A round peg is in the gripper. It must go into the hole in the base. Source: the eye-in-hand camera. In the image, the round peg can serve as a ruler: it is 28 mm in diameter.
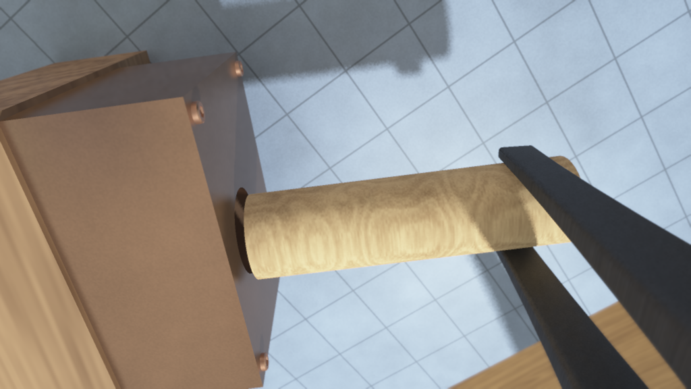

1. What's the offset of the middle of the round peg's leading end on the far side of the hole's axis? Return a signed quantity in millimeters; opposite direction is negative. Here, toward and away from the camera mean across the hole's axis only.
-4.0
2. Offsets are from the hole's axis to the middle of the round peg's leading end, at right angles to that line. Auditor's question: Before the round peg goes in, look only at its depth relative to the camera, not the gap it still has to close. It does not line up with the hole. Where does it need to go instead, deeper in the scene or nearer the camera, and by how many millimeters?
Deeper in the scene, 4.0 mm
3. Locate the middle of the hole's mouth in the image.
[246, 230]
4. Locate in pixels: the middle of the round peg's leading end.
[255, 236]
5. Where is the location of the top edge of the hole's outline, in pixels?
[242, 187]
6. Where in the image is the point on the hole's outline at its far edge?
[256, 229]
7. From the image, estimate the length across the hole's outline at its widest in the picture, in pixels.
87
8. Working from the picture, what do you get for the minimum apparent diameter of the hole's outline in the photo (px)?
21
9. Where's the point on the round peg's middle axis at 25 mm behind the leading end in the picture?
[330, 227]
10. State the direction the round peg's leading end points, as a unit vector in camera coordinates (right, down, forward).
[-0.99, 0.12, 0.03]
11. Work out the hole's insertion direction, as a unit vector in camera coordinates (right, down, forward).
[-0.99, 0.13, 0.03]
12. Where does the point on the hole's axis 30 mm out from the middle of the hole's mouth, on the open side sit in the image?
[334, 219]
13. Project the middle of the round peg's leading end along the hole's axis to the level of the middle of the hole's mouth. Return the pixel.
[244, 237]
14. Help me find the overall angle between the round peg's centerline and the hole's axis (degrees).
0
